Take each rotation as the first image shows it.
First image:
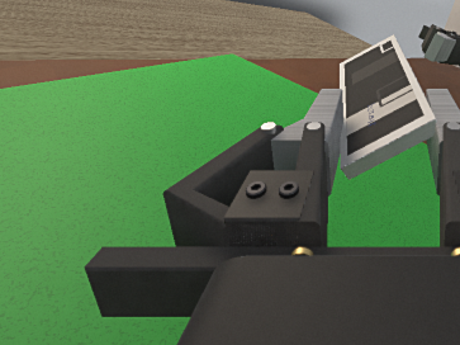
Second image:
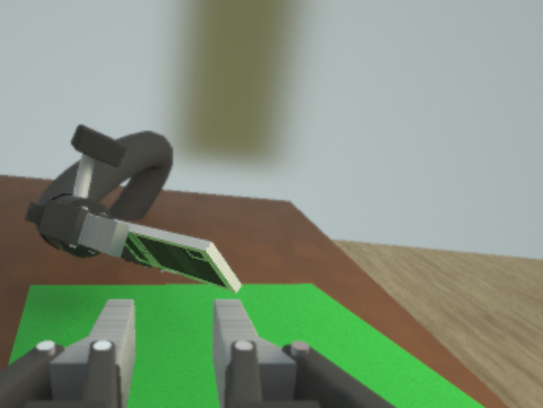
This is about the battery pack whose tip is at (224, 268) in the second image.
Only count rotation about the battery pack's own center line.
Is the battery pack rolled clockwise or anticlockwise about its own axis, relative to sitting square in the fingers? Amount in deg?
Anticlockwise, 27°
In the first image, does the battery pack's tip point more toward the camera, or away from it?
Away
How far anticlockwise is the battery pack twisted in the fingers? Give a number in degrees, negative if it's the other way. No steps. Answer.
27
